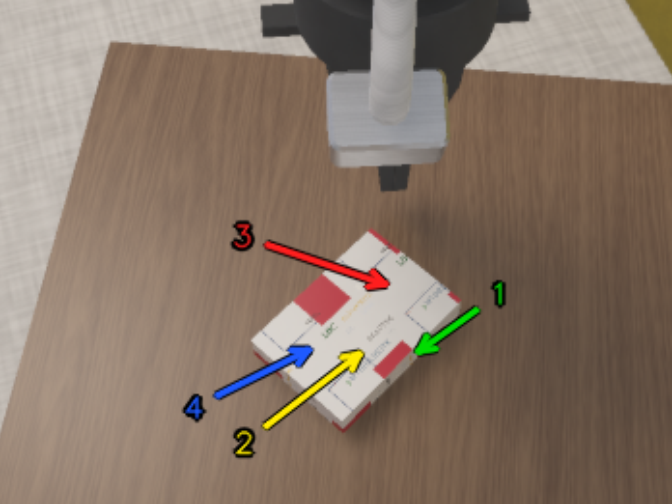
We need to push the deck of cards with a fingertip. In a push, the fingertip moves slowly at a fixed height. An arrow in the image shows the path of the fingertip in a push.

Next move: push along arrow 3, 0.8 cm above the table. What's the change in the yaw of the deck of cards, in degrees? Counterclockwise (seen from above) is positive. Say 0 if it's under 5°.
-34

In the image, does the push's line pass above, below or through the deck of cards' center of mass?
Above it

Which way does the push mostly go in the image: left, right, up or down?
right
